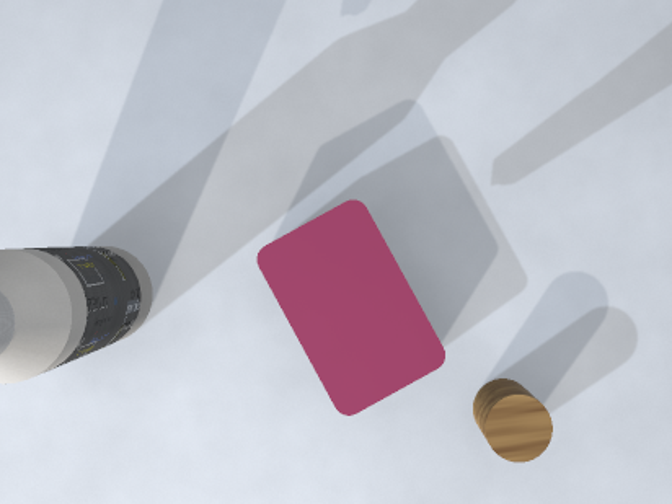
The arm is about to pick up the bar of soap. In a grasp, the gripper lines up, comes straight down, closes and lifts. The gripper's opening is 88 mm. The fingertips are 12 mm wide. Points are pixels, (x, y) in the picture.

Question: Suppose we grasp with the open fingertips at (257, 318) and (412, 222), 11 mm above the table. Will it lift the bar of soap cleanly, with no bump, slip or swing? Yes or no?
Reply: Yes
